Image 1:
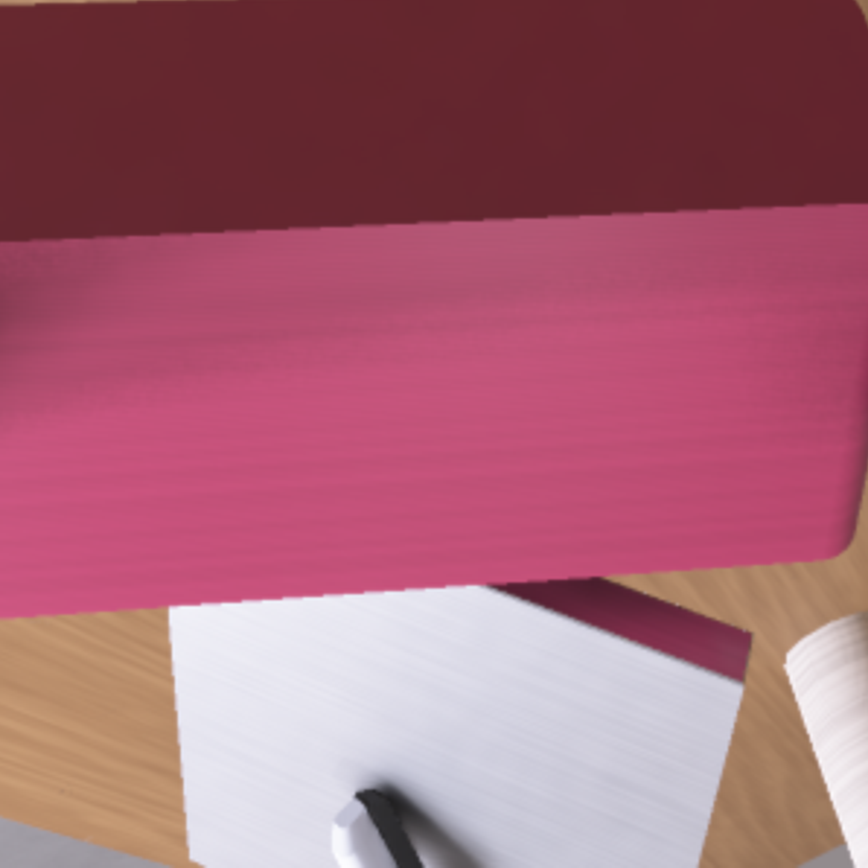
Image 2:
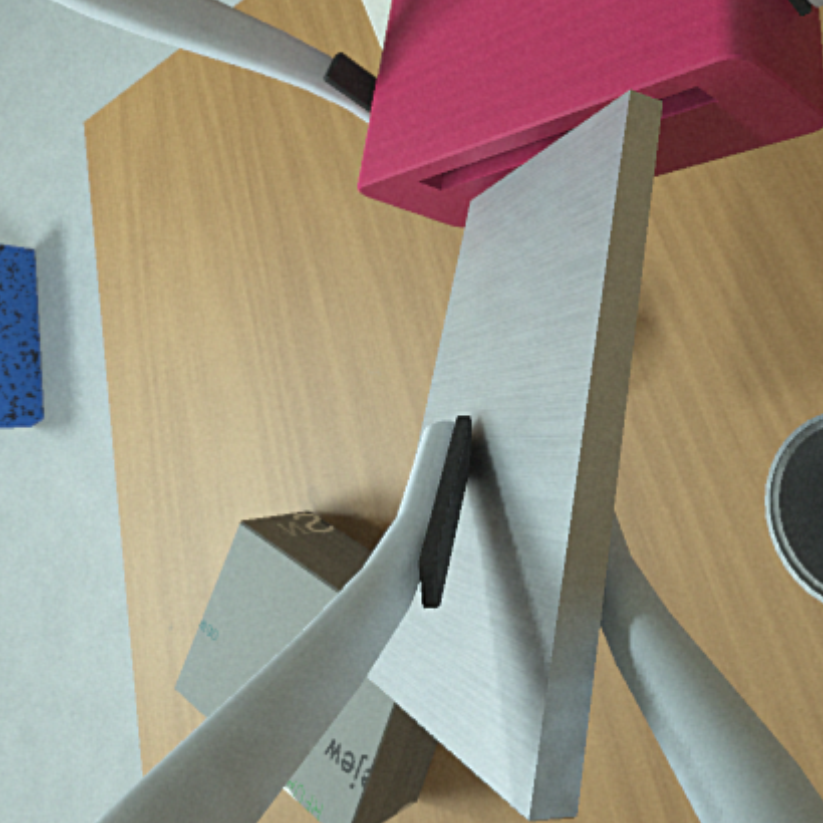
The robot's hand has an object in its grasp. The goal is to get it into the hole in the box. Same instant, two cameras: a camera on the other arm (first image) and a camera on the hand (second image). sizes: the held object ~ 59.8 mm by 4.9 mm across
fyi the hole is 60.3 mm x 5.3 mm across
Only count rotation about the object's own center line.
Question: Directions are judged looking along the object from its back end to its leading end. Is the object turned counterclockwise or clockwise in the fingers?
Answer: clockwise

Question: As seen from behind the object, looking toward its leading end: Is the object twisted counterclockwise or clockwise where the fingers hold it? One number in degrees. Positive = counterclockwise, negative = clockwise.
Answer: -28

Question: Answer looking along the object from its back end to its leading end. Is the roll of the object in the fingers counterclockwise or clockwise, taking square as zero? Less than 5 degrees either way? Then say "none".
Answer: clockwise

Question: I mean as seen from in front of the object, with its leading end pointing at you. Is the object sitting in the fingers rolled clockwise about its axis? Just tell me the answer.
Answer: no
